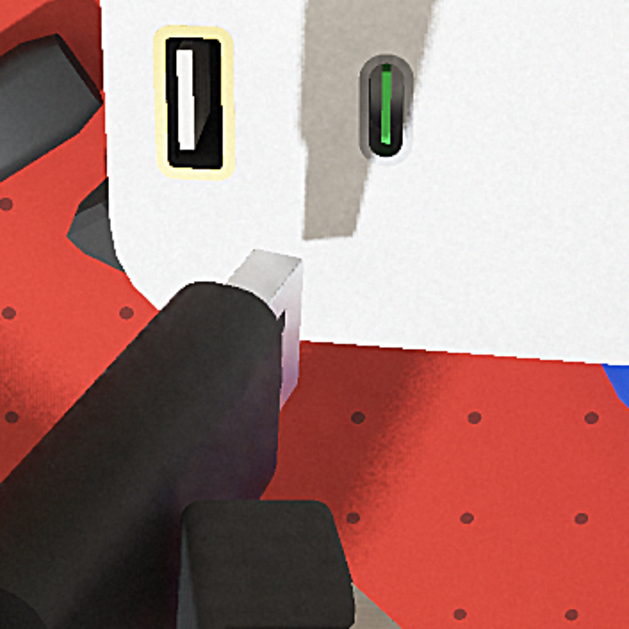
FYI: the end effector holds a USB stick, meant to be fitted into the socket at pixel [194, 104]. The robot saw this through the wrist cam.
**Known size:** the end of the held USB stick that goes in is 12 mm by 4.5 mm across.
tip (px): (276, 315)
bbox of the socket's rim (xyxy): [164, 36, 223, 170]
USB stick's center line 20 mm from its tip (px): (185, 437)
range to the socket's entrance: 11.9 cm
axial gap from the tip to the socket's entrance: 9.8 mm
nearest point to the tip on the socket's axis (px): (177, 142)
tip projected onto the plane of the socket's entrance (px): (285, 265)

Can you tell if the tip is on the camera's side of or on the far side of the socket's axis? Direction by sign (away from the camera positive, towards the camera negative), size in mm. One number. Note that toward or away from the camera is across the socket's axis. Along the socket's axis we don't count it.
+12.7

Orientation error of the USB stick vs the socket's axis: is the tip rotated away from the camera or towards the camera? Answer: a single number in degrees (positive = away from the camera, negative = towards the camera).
-3

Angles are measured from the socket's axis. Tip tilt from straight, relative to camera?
3° toward the camera.

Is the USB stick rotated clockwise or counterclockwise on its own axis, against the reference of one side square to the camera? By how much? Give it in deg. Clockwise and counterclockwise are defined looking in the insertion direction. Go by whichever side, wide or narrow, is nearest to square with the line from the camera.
29 degrees counterclockwise

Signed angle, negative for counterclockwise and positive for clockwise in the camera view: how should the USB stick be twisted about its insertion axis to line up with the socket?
-3°

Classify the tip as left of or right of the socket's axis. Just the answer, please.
right

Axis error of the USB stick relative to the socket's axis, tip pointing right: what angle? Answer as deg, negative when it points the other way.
+14

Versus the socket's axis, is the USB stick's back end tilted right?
no
